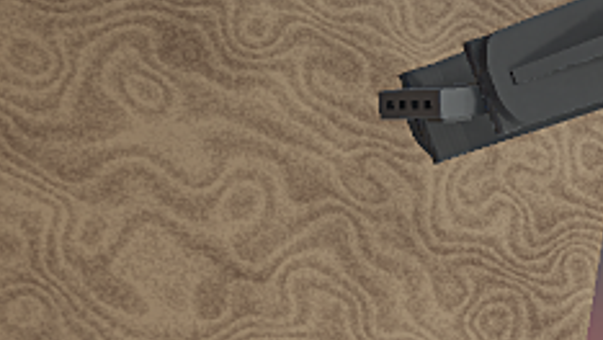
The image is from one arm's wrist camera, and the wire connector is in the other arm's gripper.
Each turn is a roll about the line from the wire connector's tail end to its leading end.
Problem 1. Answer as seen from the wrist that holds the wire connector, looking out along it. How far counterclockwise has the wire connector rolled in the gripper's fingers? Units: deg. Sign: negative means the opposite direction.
19
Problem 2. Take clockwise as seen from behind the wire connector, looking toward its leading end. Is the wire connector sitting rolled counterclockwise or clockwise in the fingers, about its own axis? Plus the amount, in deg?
counterclockwise, 19 degrees
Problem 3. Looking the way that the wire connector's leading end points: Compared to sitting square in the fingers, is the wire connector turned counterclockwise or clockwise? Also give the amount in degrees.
counterclockwise, 19 degrees
